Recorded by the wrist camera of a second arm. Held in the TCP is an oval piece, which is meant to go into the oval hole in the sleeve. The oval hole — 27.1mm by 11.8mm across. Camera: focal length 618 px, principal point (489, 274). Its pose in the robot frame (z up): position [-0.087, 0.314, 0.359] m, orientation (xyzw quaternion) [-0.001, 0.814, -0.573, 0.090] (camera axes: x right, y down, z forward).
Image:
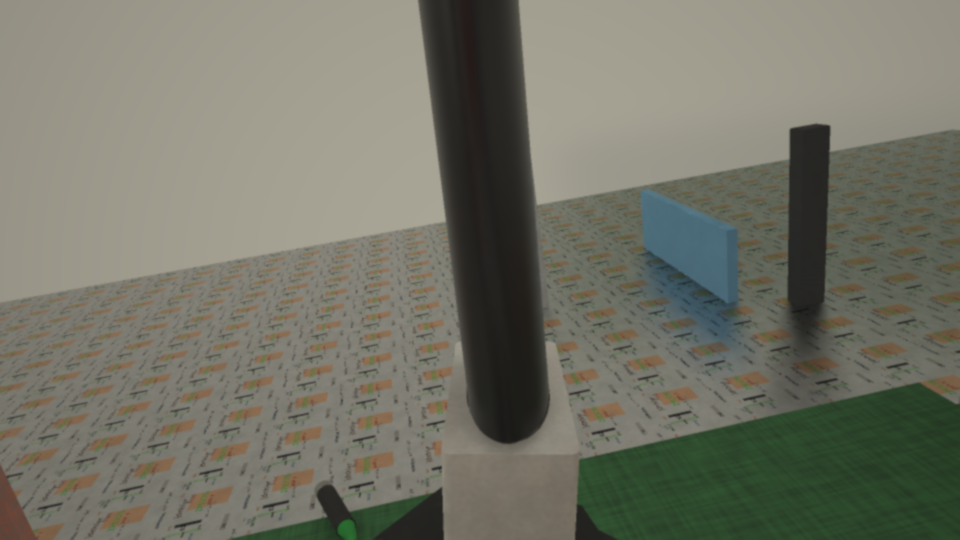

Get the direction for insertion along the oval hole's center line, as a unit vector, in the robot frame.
[0.14, 0.03, -0.99]
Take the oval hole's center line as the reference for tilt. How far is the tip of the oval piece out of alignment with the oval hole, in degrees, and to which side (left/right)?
5.7 degrees, right
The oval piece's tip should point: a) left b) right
a
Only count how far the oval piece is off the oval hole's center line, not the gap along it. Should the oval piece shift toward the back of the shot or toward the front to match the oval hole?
Toward the back
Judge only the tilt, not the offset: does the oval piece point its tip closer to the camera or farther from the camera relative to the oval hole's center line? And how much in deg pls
0.5° farther
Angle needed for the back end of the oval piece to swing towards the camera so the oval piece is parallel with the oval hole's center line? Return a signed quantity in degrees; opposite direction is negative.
-0.5
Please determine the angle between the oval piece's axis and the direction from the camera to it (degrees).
60.6
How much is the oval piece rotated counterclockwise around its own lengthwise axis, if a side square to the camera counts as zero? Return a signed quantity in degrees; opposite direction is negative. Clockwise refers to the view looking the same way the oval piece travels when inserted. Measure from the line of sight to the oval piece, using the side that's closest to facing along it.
-2.8
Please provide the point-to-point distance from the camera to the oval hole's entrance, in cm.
9.0 cm
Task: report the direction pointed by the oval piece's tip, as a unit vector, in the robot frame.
[0.04, 0.01, -1.00]
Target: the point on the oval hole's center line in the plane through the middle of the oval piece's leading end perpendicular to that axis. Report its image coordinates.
(507, 384)
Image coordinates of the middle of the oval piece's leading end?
(509, 391)
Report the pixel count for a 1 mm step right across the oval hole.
7.0
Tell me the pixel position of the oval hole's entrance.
(507, 388)
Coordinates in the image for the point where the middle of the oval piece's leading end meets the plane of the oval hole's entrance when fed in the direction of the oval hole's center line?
(509, 395)
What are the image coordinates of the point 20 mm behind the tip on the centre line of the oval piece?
(495, 254)
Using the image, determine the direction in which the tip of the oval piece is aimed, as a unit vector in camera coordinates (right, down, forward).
[0.10, 0.94, 0.32]
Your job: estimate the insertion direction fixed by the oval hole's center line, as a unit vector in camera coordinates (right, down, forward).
[0.00, 0.95, 0.32]
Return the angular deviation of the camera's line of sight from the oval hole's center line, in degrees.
61.2
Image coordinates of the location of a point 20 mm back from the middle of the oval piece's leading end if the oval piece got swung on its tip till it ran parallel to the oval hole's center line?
(510, 253)
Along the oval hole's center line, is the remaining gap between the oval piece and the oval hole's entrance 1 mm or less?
yes
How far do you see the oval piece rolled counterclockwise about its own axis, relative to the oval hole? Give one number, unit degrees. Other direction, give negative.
-1.3
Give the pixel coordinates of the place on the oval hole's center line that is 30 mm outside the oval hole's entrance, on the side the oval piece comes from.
(510, 177)
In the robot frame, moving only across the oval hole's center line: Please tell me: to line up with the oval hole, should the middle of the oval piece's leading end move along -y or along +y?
-y
